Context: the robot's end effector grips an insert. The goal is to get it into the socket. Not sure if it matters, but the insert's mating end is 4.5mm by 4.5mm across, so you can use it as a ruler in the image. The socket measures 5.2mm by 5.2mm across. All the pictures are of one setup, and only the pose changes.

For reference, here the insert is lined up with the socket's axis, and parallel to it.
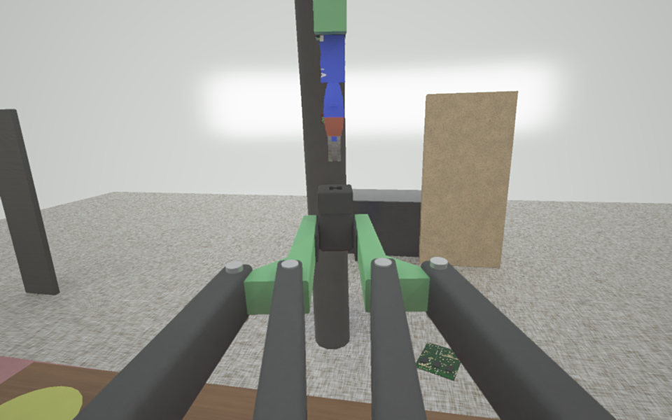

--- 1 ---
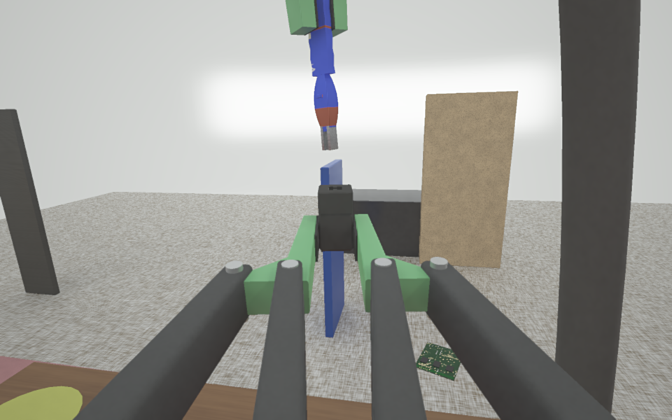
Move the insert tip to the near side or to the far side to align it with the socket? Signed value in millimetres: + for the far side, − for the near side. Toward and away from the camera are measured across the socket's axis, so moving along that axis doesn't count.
-6
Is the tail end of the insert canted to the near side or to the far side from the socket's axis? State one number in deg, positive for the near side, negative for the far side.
-4
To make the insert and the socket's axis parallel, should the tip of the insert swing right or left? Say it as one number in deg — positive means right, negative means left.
-4
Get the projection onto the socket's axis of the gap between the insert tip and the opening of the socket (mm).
14

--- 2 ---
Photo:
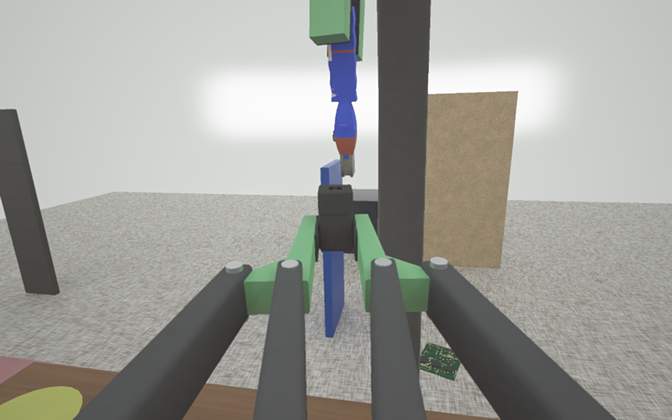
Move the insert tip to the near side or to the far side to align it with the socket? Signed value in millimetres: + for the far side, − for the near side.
1
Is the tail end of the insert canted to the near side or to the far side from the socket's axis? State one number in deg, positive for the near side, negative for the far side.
15
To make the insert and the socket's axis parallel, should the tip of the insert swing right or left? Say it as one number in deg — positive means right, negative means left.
-3
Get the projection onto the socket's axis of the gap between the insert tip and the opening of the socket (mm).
5

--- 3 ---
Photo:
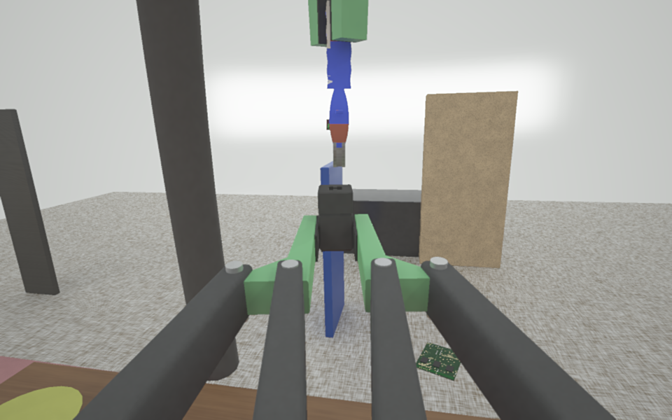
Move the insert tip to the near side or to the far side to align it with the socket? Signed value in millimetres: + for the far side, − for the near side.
0
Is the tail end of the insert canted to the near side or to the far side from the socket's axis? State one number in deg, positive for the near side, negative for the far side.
0
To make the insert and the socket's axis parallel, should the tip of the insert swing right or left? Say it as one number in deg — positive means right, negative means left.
1
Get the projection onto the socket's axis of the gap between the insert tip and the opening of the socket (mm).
8

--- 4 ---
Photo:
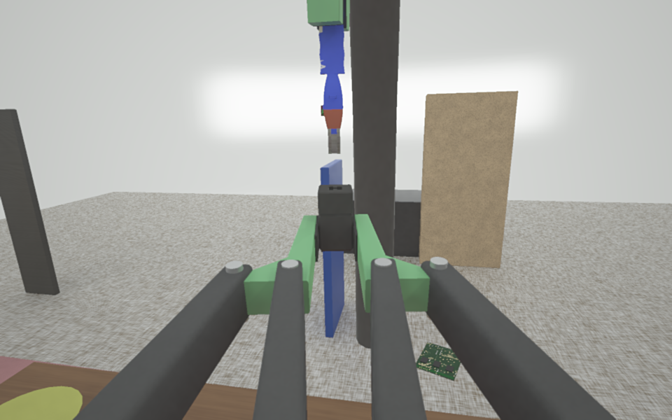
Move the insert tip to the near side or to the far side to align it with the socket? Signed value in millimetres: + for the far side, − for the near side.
0
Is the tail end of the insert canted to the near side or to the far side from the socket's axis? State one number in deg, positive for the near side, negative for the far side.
0
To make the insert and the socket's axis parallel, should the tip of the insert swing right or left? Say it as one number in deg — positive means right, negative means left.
0
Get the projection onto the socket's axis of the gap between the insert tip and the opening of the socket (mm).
13

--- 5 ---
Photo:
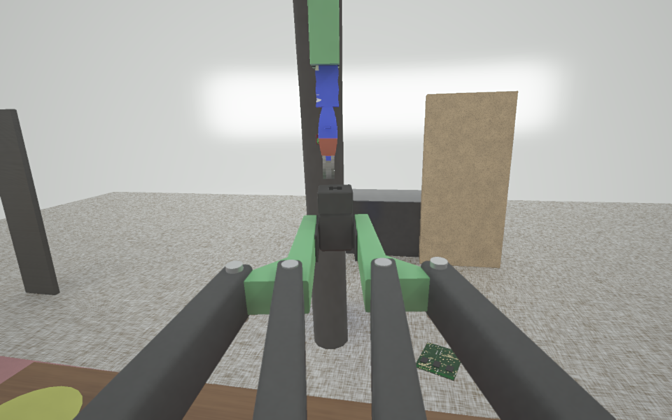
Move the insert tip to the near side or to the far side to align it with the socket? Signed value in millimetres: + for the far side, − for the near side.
-6
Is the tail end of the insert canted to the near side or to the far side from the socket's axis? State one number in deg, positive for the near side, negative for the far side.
-6
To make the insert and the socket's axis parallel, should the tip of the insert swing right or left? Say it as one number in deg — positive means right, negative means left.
0
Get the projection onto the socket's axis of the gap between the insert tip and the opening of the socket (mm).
3

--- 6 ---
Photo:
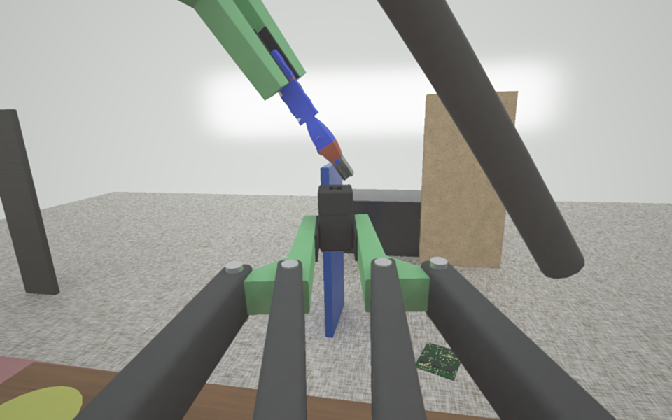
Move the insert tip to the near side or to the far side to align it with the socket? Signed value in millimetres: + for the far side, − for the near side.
-10
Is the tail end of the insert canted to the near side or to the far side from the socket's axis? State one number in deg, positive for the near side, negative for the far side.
2
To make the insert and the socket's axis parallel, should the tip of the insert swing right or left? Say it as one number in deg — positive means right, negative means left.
-33
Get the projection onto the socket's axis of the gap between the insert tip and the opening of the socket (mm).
2

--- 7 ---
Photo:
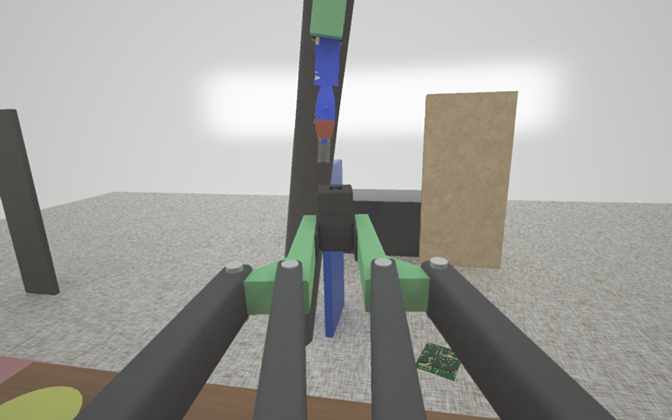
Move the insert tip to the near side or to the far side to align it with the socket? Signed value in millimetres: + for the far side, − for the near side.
-3
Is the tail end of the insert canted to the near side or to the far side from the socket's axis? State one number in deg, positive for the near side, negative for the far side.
3
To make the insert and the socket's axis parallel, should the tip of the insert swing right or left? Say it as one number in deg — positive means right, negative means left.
4
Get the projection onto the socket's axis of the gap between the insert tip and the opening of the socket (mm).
10
